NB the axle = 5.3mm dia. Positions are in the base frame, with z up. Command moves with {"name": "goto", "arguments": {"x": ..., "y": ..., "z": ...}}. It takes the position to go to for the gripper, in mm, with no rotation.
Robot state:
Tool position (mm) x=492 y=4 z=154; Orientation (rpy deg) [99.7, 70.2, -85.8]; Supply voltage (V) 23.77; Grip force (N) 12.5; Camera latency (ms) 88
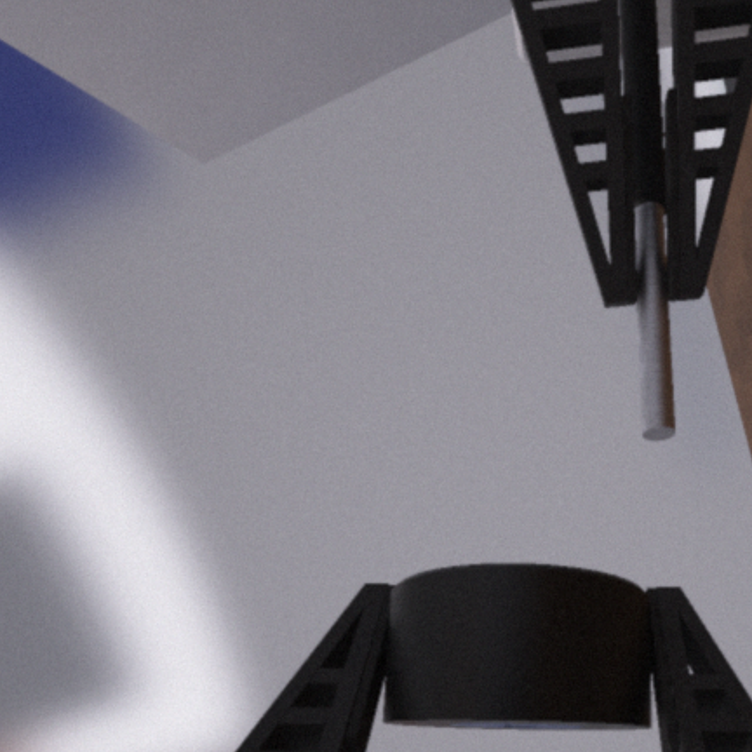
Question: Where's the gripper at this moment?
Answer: x=492 y=4 z=154
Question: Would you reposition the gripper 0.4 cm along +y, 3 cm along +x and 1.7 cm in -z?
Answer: {"name": "goto", "arguments": {"x": 522, "y": 8, "z": 137}}
